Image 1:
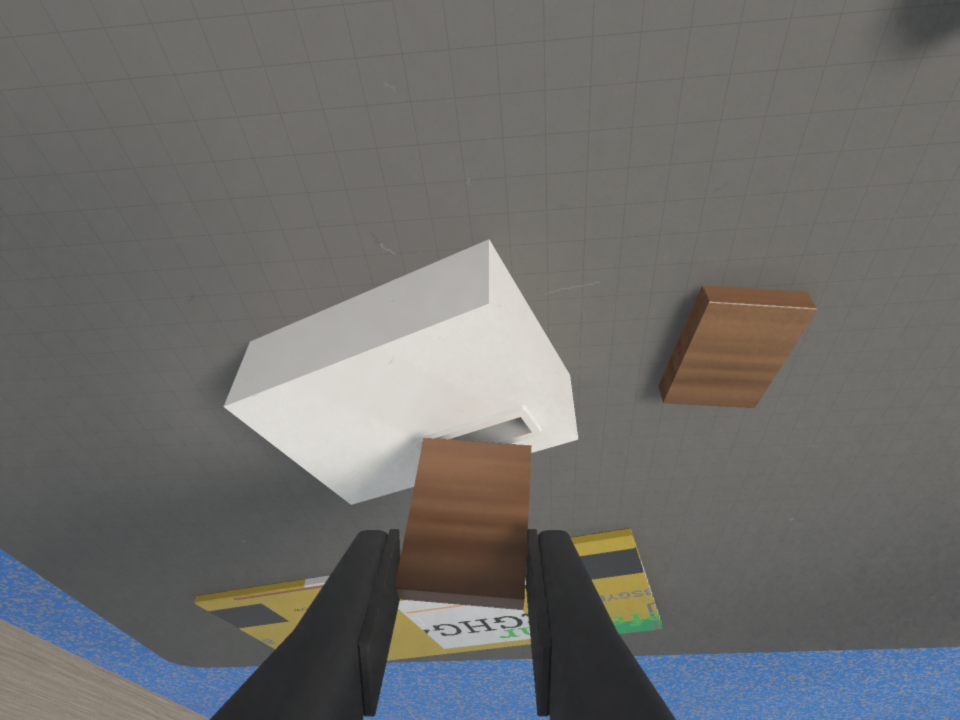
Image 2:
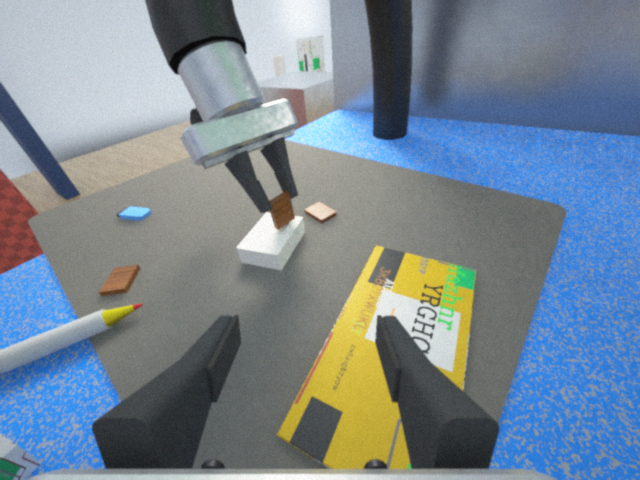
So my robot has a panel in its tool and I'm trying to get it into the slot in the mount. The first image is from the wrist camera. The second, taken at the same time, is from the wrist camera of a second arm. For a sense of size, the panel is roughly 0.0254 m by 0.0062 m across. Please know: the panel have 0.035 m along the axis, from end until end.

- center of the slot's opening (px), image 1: (477, 439)
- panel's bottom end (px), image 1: (477, 448)
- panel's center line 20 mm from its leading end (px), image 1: (468, 526)
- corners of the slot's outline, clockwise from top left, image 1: (424, 446), (520, 416), (532, 432), (438, 460)
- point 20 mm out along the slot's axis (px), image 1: (476, 514)
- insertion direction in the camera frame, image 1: [0.00, -0.72, 0.69]
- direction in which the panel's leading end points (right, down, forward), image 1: [0.09, -0.75, 0.65]
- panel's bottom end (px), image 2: (285, 223)
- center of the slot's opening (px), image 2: (285, 225)
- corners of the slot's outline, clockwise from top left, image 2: (287, 218), (292, 218), (283, 232), (277, 231)
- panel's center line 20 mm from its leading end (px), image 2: (281, 209)
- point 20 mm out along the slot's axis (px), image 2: (282, 210)
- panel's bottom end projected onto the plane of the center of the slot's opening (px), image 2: (285, 225)
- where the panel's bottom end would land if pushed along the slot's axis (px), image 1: (477, 439)
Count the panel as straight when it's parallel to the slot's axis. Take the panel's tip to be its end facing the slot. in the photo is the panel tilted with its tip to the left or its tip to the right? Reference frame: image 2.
right
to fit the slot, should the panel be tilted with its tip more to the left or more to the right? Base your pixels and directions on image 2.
left
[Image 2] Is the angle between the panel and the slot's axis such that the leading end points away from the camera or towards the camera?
away
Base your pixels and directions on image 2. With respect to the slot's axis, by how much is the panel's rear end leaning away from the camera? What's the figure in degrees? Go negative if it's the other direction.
-5
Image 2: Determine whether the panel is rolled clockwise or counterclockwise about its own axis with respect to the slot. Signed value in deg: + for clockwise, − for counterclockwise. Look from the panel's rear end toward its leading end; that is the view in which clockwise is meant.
+27
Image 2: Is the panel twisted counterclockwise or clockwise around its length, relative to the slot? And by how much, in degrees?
27° clockwise
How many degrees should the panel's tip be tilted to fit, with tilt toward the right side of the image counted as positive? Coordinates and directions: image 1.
-5°
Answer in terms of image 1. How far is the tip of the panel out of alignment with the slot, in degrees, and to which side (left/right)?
5 degrees, right
